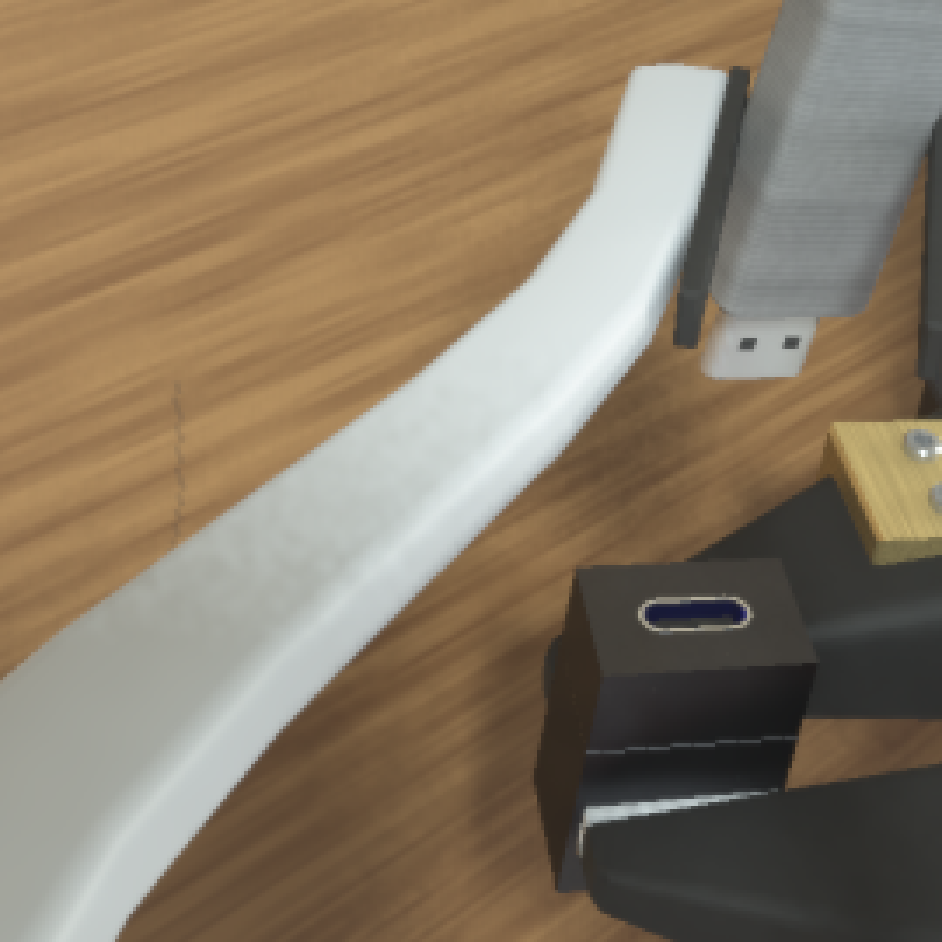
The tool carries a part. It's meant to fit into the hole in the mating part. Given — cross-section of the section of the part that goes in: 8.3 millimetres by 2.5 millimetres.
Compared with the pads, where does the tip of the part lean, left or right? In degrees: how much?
11° left
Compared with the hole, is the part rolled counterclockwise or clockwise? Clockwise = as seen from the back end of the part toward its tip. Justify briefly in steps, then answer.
Across its tip, its midline runs from [699, 371] to [797, 368]
Matched to the hole, that would run from [696, 365] to [800, 374]
So it's rolled about 10° counterclockwise
Answer: counterclockwise
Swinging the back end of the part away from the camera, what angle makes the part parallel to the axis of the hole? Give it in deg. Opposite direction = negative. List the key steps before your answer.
If it were straight, the part would be seen about 55° from end-on
It's seen about 57° from end-on
Its back end leans 57 - 55 = 2° farther from the camera, so its tip points closer to the camera
Answer: -2
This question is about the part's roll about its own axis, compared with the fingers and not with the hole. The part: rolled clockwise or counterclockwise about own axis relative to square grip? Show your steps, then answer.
Across its tip, its midline runs from [699, 371] to [797, 368]
Square in the fingers, that would run from [695, 353] to [802, 386]
So it's rolled about 31° counterclockwise
Answer: counterclockwise
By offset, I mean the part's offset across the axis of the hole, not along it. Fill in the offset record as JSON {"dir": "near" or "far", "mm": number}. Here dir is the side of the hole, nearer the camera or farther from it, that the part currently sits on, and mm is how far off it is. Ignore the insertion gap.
{"dir": "near", "mm": 7.5}
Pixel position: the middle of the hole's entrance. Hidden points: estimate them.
[695, 614]
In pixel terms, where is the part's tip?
[749, 369]
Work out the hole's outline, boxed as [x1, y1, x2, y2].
[643, 599, 747, 629]
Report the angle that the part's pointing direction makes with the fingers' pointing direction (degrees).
94
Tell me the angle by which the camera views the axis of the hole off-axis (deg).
48
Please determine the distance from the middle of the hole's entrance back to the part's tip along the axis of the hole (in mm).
29.9
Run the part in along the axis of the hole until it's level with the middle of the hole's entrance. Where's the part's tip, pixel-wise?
[677, 678]
